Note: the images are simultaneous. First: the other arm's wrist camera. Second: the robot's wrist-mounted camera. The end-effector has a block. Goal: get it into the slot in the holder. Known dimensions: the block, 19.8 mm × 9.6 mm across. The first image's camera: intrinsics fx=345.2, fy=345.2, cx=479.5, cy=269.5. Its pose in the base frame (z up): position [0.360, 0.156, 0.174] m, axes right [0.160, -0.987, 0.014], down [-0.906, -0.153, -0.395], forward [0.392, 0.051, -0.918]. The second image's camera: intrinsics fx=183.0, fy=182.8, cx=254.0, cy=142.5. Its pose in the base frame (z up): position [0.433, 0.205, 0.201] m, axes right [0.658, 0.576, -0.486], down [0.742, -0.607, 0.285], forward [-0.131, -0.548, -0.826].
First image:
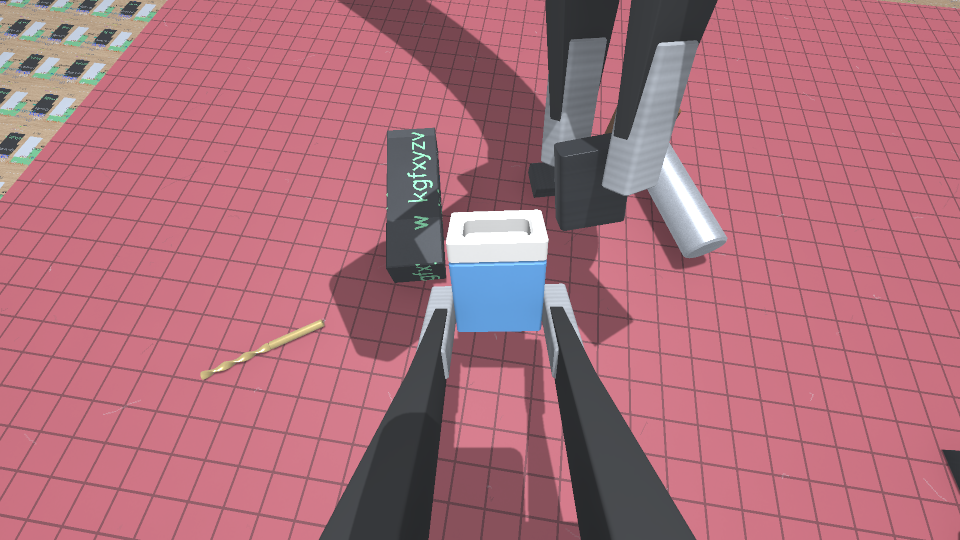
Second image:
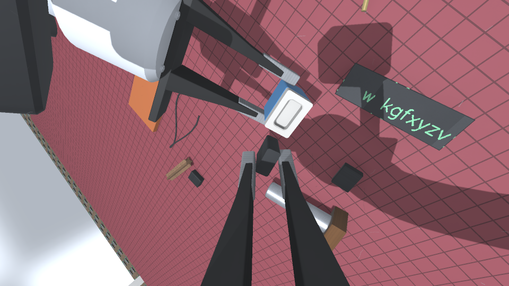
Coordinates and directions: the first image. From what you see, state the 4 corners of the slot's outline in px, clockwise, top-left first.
(464, 218), (528, 216), (531, 234), (461, 236)
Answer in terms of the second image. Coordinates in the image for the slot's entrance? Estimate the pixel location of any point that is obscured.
(288, 115)
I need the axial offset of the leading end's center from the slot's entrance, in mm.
2
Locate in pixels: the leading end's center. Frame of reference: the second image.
(267, 147)
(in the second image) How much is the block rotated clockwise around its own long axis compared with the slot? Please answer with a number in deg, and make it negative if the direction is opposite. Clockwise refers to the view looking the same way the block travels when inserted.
-5
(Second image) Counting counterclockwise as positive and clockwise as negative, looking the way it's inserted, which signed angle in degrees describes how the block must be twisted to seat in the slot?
-5°
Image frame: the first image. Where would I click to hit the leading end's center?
(588, 218)
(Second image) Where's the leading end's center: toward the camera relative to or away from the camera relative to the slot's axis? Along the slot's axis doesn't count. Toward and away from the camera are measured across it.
away
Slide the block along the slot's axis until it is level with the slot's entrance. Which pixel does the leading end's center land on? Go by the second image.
(267, 146)
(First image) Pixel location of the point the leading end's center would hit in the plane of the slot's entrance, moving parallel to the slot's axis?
(588, 222)
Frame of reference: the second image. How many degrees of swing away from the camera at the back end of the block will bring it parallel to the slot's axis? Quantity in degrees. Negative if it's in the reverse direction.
8
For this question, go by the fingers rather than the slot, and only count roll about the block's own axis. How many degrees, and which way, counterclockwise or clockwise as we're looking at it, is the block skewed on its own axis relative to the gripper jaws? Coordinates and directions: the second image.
29 degrees clockwise
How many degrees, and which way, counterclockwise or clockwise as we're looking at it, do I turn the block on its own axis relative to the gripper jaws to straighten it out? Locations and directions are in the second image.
29 degrees counterclockwise
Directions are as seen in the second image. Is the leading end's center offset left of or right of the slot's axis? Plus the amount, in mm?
19 mm left
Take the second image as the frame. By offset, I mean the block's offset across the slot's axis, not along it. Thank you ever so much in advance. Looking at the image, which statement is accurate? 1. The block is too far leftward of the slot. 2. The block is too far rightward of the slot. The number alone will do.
1
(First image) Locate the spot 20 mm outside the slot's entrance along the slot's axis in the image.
(494, 165)
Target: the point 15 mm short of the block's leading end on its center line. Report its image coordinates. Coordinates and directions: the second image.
(267, 156)
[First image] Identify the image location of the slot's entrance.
(496, 226)
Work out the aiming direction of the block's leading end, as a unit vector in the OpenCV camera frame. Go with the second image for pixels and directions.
[0.04, -0.40, 0.92]
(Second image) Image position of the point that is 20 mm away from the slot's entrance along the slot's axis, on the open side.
(292, 128)
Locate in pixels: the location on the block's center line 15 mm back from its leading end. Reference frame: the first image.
(591, 174)
